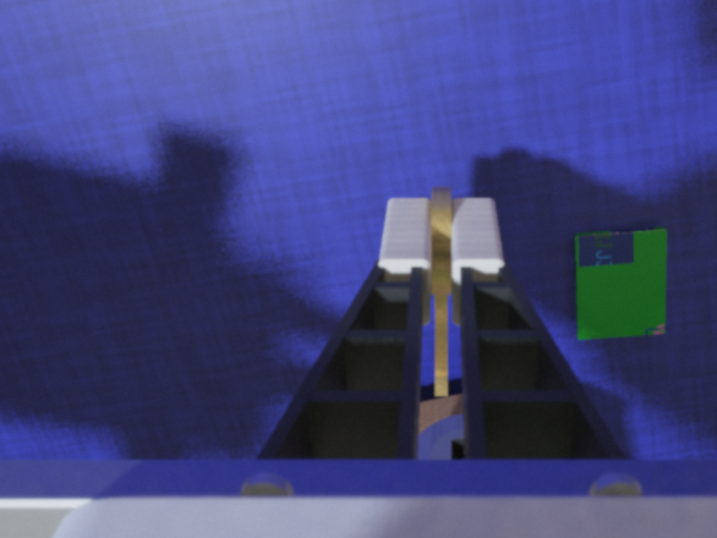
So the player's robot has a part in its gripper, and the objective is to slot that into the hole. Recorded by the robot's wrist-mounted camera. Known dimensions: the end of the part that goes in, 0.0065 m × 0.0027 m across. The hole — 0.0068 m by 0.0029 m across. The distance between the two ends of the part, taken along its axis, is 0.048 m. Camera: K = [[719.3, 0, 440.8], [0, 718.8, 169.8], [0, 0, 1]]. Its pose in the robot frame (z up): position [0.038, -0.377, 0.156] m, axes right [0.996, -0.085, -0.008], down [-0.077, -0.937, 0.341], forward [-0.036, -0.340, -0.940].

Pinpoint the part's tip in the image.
[441, 393]
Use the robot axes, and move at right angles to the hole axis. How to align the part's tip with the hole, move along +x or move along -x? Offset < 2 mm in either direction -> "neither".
neither
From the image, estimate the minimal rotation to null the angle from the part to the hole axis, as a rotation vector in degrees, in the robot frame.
[-4, -1, 14]
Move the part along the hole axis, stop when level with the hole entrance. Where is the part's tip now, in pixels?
[458, 449]
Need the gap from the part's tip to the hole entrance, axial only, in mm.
15.3
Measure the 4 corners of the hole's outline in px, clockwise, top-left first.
[451, 440], [464, 437], [464, 459], [451, 461]
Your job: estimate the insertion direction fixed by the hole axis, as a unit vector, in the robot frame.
[0.16, -0.99, 0.00]
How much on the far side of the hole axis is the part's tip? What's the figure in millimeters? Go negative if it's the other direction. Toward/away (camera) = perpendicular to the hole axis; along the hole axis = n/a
0.1
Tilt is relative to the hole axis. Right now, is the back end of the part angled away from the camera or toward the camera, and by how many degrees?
Toward the camera, 6.4 degrees
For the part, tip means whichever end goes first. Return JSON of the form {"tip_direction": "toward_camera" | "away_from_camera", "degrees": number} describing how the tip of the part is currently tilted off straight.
{"tip_direction": "away_from_camera", "degrees": 6.4}
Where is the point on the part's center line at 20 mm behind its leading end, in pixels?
[441, 315]
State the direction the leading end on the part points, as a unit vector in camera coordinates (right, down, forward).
[0.00, 0.92, 0.40]
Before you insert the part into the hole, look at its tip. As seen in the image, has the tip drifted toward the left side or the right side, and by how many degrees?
The left side, 13.0 degrees
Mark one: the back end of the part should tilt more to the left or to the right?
left
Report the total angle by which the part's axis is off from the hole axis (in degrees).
14.5
